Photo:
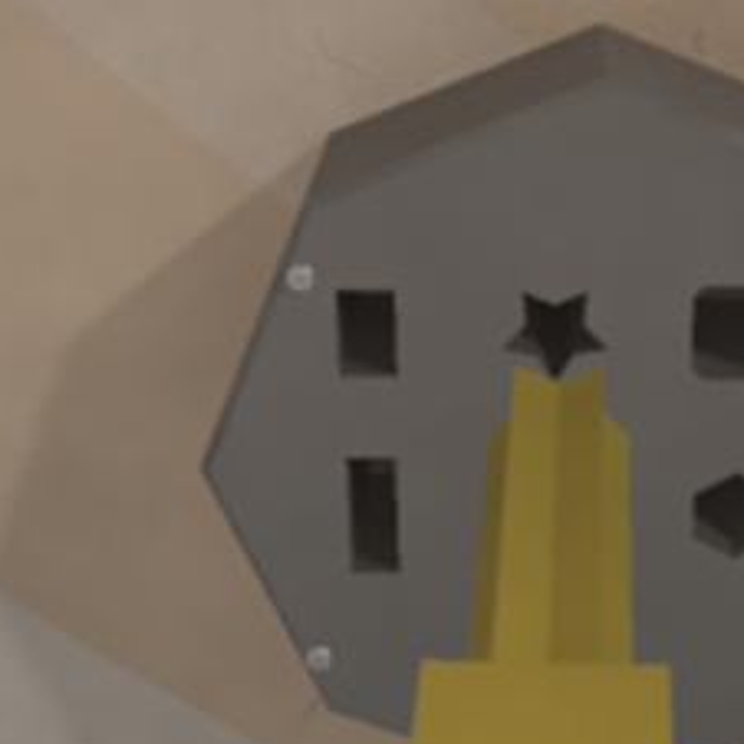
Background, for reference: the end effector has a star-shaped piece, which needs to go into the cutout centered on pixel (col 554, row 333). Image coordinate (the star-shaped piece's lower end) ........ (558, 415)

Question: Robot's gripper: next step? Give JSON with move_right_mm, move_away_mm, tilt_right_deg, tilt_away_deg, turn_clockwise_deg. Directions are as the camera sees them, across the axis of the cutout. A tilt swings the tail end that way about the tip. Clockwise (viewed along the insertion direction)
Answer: {"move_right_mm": -0.3, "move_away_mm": 19.5, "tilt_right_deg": 2, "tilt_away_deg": -10, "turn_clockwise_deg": 0}
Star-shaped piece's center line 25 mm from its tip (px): (553, 545)
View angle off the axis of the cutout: 23°
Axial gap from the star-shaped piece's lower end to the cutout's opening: 73.2 mm
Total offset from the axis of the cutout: 19.5 mm
